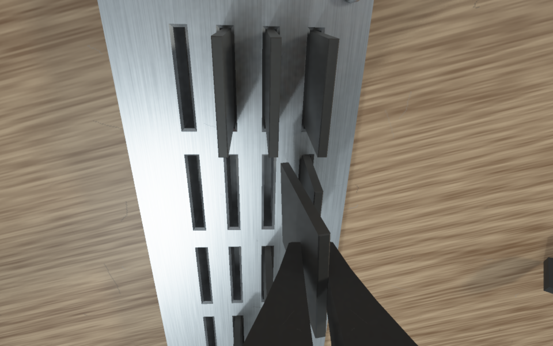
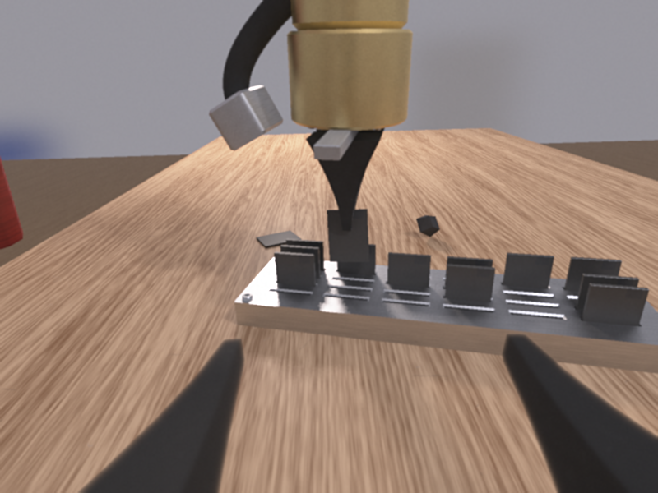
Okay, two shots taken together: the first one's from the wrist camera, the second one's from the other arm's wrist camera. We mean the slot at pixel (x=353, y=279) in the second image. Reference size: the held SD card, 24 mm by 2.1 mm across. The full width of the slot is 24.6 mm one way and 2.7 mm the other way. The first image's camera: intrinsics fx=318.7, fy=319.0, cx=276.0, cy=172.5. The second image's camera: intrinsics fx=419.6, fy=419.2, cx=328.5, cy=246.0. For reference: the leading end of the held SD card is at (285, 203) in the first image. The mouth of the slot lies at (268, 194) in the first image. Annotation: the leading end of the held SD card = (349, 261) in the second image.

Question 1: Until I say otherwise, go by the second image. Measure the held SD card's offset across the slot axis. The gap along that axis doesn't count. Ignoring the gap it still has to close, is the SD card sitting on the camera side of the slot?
No
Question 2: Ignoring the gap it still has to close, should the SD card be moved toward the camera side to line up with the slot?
Yes
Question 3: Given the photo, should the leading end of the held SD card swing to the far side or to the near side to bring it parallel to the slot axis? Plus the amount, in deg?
7° to the far side
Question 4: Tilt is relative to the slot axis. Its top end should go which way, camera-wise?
Toward the camera.
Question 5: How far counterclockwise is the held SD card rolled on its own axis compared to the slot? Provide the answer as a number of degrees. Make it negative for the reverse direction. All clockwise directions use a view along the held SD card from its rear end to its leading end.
3
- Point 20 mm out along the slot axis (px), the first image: (271, 236)
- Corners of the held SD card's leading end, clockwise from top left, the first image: (280, 162), (288, 161), (289, 240), (282, 241)
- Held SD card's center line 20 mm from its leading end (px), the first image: (304, 249)
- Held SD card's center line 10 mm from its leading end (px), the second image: (348, 245)
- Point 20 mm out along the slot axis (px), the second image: (352, 249)
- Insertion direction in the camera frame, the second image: [0.03, 0.93, 0.38]
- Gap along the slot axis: 9.9 mm
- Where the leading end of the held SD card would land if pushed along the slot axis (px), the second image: (349, 276)
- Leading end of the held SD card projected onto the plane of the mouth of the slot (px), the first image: (282, 185)
